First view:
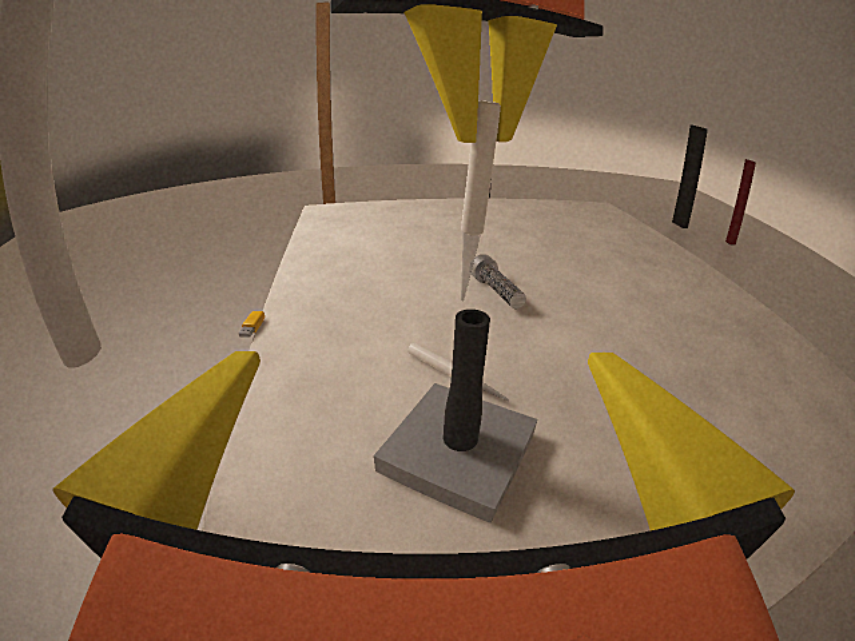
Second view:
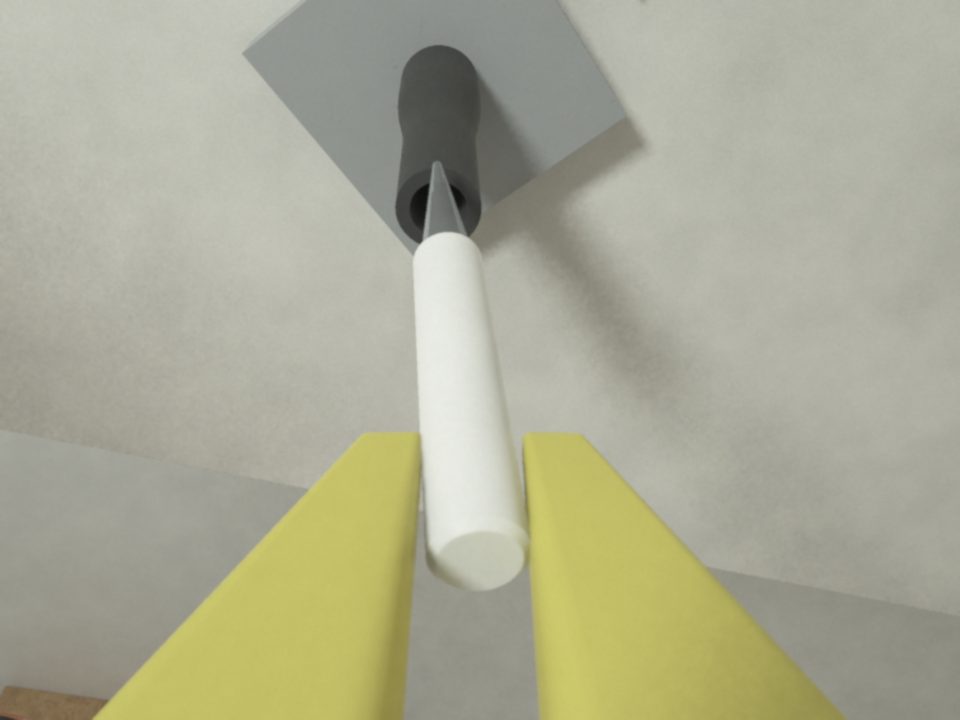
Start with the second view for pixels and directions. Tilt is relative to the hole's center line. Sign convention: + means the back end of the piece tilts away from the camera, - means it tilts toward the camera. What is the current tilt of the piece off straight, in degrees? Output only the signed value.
+2.5
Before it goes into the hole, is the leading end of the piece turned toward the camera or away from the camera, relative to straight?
toward
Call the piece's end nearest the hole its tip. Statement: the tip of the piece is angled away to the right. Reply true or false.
false
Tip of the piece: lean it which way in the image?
Right
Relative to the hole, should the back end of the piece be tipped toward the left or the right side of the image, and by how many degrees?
Toward the left side, 2.8 degrees
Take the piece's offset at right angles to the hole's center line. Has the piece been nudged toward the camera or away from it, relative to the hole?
Toward it
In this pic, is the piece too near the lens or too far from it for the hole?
Too near
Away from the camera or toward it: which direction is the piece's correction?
Away from the camera.
